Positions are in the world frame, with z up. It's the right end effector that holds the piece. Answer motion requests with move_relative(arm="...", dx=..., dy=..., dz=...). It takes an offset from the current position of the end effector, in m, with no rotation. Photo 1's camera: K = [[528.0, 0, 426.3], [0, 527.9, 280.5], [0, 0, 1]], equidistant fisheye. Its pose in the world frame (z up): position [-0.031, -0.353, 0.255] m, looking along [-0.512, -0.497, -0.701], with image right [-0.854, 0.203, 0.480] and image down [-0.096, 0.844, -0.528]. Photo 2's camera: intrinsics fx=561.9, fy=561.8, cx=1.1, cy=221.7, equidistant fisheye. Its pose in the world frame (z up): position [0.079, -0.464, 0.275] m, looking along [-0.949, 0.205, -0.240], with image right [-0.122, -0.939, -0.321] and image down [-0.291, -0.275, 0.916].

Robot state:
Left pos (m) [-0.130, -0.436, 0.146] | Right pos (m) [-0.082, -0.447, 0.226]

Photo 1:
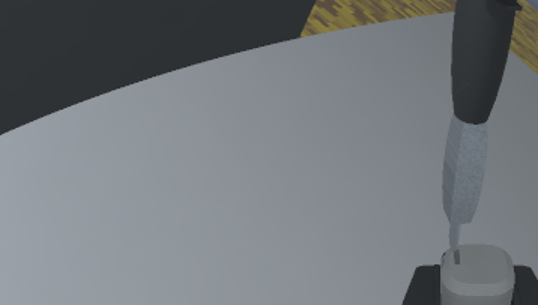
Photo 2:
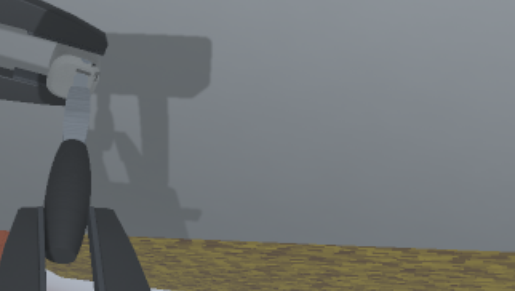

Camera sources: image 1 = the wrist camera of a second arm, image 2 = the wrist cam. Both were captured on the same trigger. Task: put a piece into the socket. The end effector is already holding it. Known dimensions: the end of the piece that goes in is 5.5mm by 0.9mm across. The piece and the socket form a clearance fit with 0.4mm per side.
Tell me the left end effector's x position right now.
-0.130
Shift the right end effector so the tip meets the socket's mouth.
move_relative(arm="right", dx=-0.004, dy=0.000, dz=-0.003)
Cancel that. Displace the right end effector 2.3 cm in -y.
move_relative(arm="right", dx=0.000, dy=-0.023, dz=0.000)
